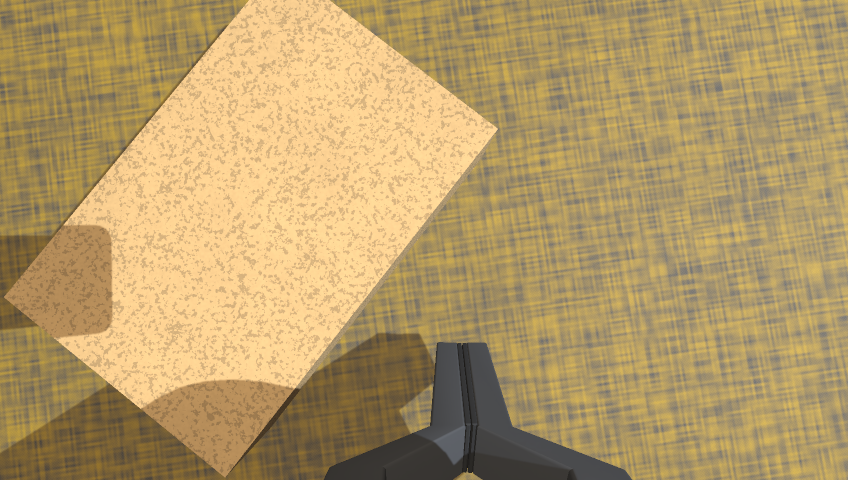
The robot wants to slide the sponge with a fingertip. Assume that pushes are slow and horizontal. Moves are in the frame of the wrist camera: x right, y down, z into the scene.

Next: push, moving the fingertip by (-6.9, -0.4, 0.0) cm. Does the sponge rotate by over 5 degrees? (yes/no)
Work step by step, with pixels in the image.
The push goes from (460, 365) to (198, 350).
In the image, it goes mostly left.
The center of mass is at (275, 218).
The push's line passes below the center of mass.
Pushing left, below the center of mass, turns it clockwise.
Answer: yes
